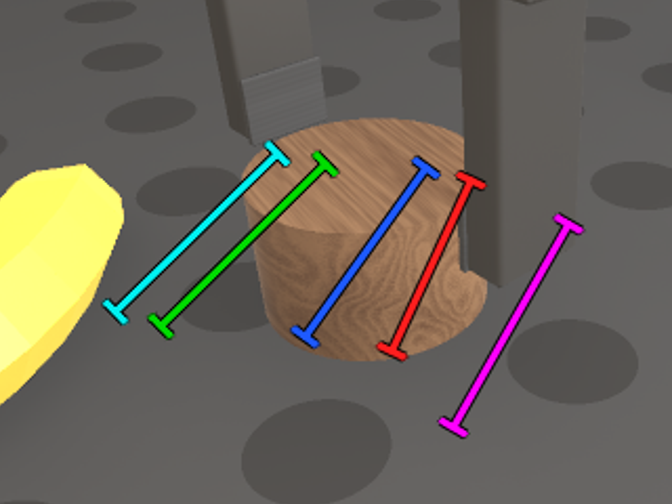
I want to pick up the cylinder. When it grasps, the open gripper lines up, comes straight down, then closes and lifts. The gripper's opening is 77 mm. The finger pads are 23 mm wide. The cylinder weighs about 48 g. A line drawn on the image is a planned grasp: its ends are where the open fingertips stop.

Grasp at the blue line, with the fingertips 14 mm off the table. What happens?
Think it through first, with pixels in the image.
Open fingertips: (305, 336) and (426, 167)
Way in: clear.
The fingers overlap it by 20 mm from their tips.
Width at the pads: 54 mm
Once gripped, the pads press on it head-on.
Weight: about 48 g
Center of mass: (371, 232), 0 mm horizontally from the middle of where it's gripped
The pads can hold that.
Answer: It's held firmly, and lifts cleanly.
